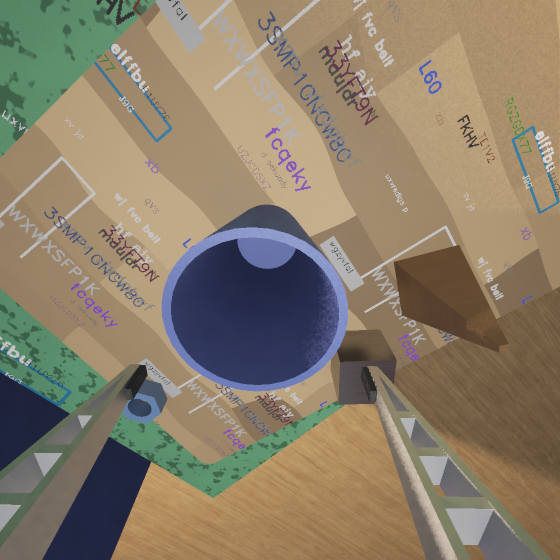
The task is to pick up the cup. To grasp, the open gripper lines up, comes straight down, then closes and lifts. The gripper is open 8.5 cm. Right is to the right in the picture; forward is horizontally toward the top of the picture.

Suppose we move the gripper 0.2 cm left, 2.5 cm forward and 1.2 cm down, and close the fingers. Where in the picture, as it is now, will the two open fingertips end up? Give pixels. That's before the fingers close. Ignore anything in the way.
(143, 299) and (355, 301)

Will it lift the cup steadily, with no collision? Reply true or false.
true
